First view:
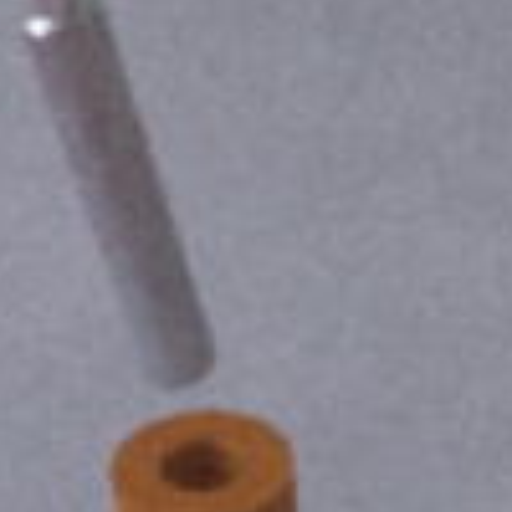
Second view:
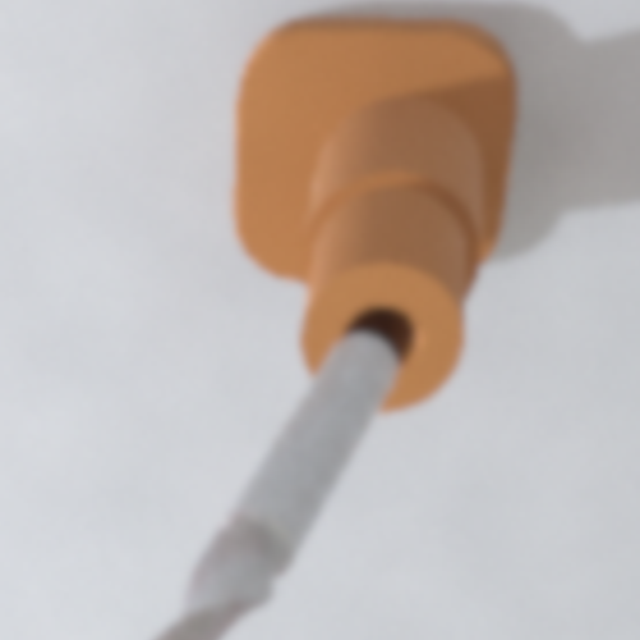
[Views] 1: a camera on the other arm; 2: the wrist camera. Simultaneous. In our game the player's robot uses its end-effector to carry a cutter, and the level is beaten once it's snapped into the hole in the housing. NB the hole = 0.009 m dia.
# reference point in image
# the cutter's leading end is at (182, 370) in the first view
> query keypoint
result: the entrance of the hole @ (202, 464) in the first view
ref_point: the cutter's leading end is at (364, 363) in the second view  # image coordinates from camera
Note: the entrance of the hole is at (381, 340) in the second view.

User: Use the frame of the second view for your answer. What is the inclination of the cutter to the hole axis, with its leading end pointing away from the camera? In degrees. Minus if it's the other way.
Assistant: 0
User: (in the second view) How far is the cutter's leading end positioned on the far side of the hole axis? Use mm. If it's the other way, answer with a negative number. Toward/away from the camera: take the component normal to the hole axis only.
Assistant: -2
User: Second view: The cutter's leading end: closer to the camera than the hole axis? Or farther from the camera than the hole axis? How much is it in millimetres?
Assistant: closer, 2 mm
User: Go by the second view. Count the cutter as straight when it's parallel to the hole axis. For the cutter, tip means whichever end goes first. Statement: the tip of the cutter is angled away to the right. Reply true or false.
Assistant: true
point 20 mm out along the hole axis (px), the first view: (189, 313)
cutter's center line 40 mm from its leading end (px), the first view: (69, 40)
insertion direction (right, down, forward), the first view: [0.00, 0.77, 0.63]
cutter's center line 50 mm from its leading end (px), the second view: (234, 580)
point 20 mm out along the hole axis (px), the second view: (373, 415)
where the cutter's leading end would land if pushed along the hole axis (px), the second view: (369, 323)
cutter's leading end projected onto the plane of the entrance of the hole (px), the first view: (190, 452)
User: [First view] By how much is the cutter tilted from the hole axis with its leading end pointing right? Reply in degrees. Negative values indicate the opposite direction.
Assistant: 11
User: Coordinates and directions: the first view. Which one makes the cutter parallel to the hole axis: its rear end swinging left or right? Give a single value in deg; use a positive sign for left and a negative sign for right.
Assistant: -11
